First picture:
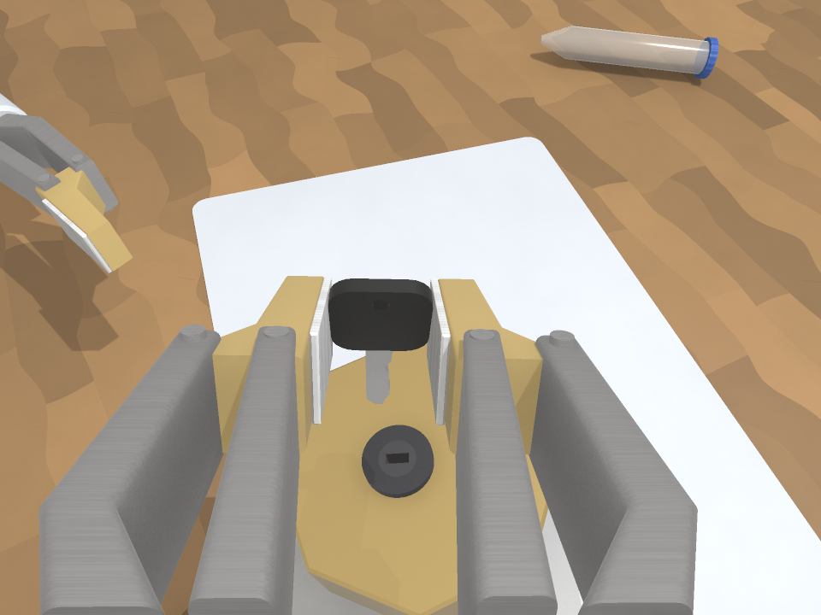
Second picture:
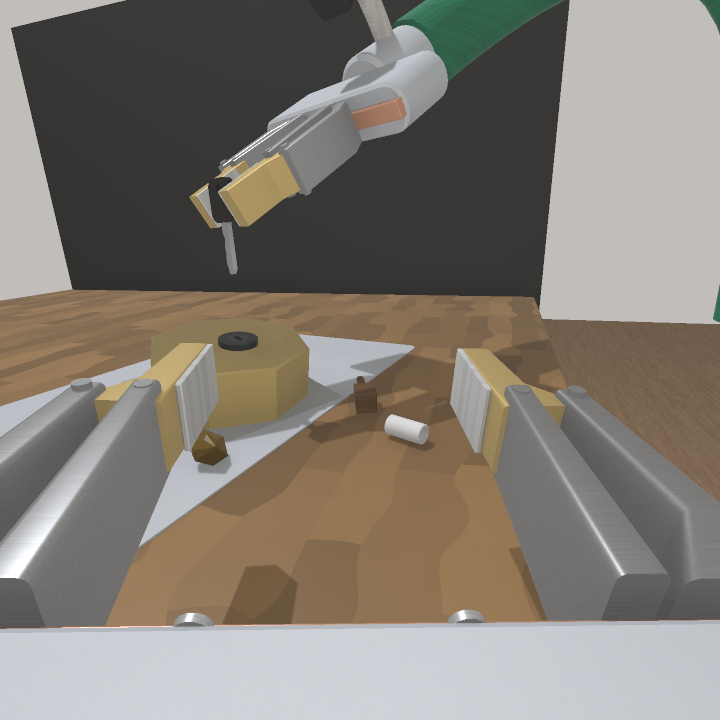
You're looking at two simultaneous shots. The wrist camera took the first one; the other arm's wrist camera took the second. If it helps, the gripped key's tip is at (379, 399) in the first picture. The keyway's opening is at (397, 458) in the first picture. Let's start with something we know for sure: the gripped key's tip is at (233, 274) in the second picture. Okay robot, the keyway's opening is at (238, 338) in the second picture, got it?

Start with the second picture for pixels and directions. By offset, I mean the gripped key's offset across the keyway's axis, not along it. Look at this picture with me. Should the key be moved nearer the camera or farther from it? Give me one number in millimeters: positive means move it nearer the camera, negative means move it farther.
-0.9 mm

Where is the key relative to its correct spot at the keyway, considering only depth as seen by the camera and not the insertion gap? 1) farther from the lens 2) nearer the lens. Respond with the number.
2

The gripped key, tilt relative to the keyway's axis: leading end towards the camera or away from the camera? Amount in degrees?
towards, 7 deg

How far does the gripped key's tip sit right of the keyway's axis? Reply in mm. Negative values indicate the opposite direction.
-1.4

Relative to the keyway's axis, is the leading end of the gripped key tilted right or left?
right

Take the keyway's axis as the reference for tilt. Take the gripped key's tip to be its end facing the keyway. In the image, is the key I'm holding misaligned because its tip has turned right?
Yes
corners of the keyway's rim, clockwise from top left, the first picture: (385, 454), (408, 452), (408, 462), (385, 463)
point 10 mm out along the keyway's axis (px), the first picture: (393, 447)
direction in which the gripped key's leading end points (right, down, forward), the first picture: [-0.05, 0.60, 0.80]
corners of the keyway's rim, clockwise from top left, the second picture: (232, 336), (237, 335), (243, 339), (239, 340)
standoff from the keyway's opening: 42.3 mm
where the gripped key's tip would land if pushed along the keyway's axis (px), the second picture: (236, 338)
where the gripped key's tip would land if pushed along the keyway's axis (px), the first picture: (396, 453)

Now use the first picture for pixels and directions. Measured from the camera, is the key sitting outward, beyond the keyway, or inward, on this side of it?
Outward
